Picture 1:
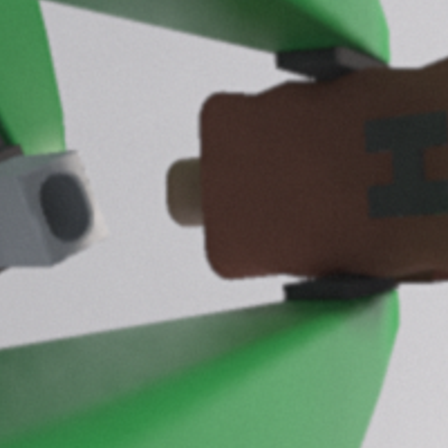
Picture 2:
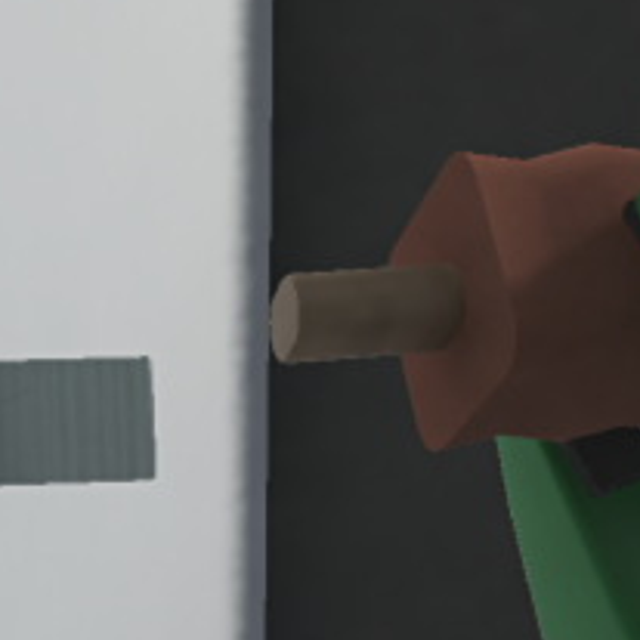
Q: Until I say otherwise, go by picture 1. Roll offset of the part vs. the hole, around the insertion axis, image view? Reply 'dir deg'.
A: cw 22
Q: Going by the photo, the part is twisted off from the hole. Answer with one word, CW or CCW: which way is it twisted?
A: CW
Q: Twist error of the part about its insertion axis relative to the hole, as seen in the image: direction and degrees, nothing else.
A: clockwise 22°
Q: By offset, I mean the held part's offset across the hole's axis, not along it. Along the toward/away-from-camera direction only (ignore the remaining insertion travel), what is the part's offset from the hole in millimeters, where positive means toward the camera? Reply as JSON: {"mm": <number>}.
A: {"mm": -9.0}
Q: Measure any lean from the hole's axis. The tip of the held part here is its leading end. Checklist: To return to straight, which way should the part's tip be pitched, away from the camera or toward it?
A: The tip should be pitched 3° away from the camera.
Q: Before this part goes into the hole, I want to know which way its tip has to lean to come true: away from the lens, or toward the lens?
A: Away from the lens
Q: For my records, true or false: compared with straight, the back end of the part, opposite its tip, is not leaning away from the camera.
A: False
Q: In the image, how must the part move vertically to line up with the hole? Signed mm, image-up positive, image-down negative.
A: -1.0 mm
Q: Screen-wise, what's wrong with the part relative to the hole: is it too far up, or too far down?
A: It's too far up on the screen.
